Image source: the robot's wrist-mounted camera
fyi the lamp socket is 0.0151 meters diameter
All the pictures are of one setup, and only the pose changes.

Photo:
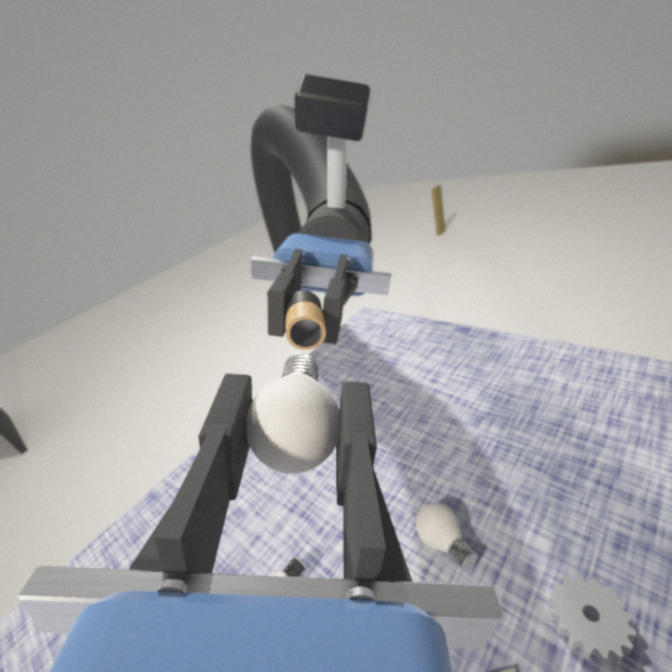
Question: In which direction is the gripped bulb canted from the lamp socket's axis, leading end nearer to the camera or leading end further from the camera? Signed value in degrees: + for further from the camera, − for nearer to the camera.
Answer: 1
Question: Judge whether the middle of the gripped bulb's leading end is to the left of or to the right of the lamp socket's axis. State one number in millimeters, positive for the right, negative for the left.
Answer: -3
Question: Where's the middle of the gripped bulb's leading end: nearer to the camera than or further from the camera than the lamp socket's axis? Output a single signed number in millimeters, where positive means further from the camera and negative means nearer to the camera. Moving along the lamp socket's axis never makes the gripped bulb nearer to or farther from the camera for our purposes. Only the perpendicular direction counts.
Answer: -3
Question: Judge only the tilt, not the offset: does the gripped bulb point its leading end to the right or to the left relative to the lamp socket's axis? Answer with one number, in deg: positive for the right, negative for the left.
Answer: 6

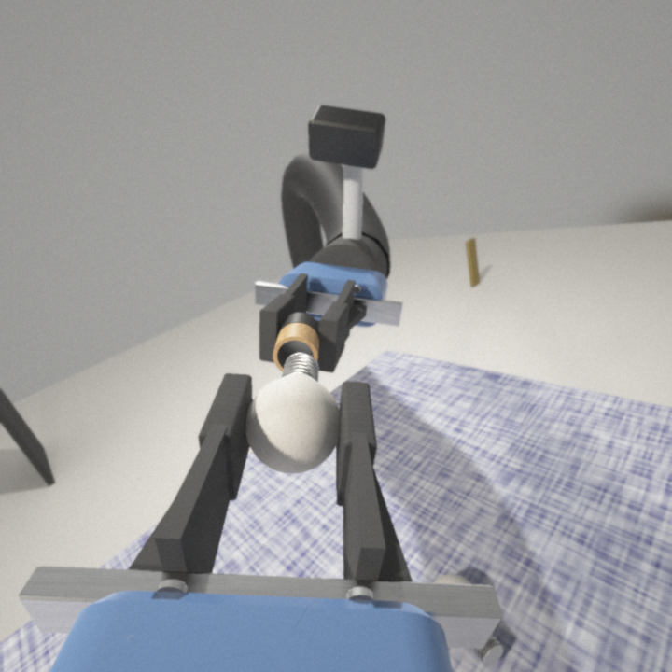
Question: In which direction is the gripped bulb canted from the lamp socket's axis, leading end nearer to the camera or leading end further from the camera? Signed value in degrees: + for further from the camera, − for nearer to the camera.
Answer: -7
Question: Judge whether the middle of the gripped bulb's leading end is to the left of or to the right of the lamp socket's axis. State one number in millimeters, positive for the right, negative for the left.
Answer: 3
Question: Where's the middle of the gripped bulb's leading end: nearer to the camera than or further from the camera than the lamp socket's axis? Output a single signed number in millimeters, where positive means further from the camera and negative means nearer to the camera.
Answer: -1

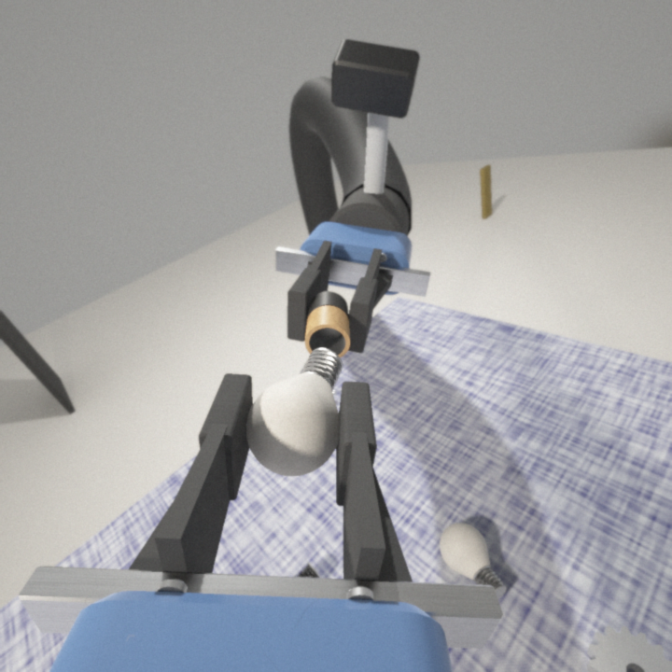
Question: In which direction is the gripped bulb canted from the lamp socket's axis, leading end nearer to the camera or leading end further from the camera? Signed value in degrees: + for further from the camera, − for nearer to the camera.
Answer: -8
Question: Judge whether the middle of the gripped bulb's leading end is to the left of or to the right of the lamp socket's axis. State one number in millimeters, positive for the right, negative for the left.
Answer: 0
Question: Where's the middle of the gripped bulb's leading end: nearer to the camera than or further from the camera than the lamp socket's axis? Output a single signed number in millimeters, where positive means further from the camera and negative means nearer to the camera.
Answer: 0
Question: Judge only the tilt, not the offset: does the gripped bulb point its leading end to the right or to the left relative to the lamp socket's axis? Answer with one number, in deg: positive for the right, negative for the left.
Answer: 18
